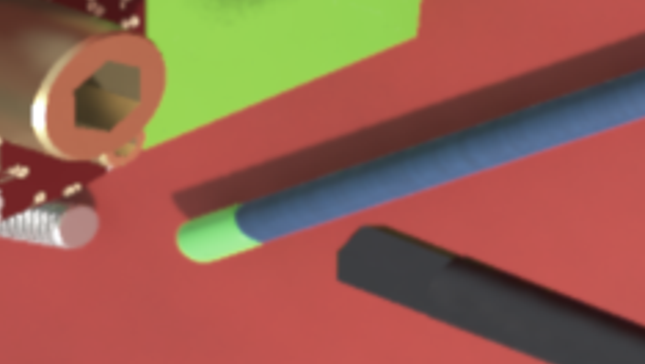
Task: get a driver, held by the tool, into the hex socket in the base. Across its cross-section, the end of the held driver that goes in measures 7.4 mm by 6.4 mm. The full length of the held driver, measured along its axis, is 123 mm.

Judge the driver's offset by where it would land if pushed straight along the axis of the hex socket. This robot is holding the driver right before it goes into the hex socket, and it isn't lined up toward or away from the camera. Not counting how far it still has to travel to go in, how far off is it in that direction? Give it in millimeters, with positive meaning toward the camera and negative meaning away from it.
-4.7 mm
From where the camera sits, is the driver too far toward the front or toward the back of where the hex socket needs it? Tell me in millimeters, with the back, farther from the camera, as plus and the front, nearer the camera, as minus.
+4.7 mm
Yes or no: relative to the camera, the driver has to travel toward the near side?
Yes
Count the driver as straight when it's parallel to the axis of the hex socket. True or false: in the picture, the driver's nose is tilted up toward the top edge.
True
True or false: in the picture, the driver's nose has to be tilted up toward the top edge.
False
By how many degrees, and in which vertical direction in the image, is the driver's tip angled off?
3° up
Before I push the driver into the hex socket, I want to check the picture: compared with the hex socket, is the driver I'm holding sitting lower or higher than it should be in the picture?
lower
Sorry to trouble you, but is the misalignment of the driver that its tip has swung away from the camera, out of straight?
Yes
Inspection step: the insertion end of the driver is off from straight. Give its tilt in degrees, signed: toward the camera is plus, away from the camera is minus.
-4°
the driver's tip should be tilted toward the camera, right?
yes
